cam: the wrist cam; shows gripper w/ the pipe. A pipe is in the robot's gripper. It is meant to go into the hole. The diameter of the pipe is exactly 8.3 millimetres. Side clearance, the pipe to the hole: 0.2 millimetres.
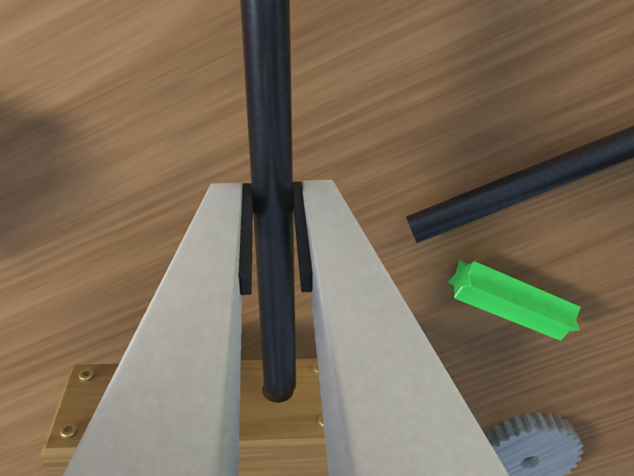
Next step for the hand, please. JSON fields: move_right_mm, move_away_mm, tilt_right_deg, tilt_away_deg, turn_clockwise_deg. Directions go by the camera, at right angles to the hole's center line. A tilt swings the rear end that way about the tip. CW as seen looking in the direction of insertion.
{"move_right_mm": -0.5, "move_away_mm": 4.7, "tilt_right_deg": 2, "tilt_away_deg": 0, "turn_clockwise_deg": 0}
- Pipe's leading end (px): (280, 384)
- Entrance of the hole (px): (278, 389)
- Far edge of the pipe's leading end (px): (280, 372)
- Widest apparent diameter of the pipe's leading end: 32 px
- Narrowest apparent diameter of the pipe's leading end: 25 px
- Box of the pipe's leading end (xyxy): [263, 372, 296, 396]
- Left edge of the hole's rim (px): (262, 389)
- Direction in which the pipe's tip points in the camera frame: [-0.01, 0.83, 0.56]
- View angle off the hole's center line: 41.3 deg
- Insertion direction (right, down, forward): [-0.05, 0.83, 0.56]
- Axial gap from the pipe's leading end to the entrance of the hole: 7.5 mm
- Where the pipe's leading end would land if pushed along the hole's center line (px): (279, 403)
